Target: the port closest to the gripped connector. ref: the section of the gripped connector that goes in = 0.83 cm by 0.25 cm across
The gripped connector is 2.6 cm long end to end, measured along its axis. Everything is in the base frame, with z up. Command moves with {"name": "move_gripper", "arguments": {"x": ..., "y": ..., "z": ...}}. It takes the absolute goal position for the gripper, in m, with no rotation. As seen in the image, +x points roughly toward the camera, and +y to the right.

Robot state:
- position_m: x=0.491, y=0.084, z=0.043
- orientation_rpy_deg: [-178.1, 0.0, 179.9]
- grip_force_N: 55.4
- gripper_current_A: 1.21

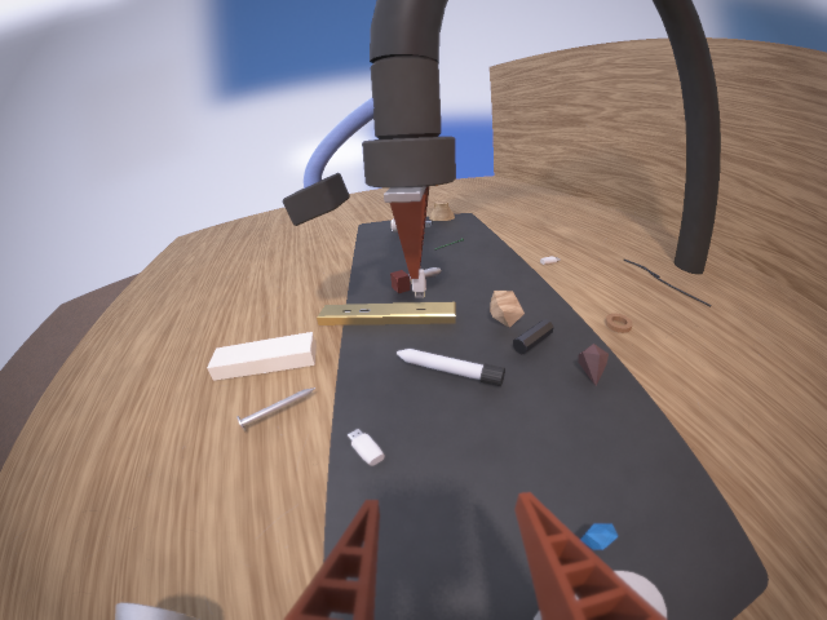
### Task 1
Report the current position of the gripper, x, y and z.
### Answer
x=0.491, y=0.084, z=0.043
